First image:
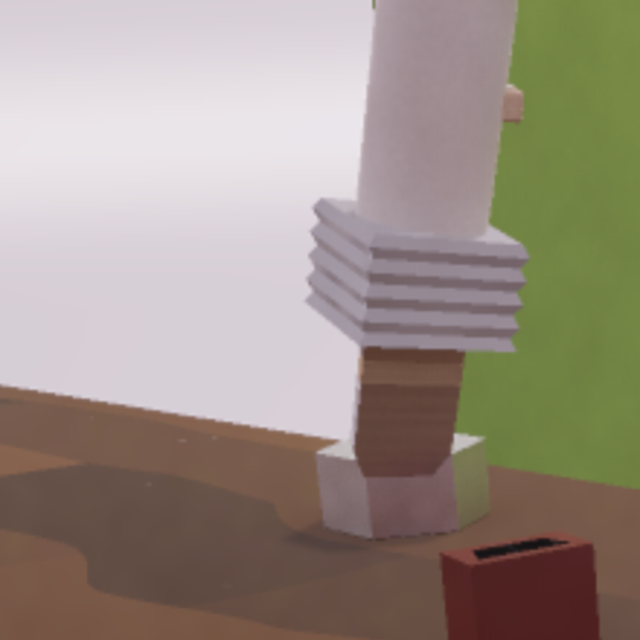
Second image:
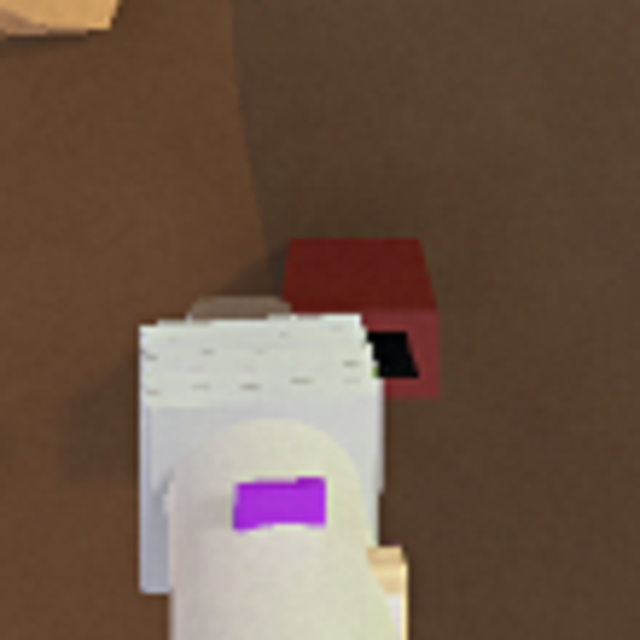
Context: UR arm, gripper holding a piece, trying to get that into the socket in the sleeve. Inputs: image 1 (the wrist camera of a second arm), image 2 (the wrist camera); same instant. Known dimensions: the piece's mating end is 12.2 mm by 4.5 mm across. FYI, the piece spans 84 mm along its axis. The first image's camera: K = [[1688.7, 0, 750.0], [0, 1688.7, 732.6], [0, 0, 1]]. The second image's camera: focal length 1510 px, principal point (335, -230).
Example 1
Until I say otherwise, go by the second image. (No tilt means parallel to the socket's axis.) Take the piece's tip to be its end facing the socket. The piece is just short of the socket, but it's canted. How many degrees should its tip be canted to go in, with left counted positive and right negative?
-8°
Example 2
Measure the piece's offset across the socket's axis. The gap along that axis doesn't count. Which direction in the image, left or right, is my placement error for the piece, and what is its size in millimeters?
Left, 12 mm
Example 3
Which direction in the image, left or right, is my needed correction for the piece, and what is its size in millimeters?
Right, 12 mm
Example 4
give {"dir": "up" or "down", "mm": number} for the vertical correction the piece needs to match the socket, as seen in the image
{"dir": "down", "mm": 7}
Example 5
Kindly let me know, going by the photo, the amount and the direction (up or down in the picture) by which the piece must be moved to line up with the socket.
Down, 7 mm
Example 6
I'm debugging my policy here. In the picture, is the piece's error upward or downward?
Upward
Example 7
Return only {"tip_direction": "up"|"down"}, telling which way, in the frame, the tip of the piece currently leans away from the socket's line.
{"tip_direction": "up"}
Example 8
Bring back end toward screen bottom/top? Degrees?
Toward screen top, 13°
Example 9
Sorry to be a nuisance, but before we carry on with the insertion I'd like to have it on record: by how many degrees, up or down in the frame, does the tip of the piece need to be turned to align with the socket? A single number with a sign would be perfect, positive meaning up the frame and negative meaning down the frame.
-13°
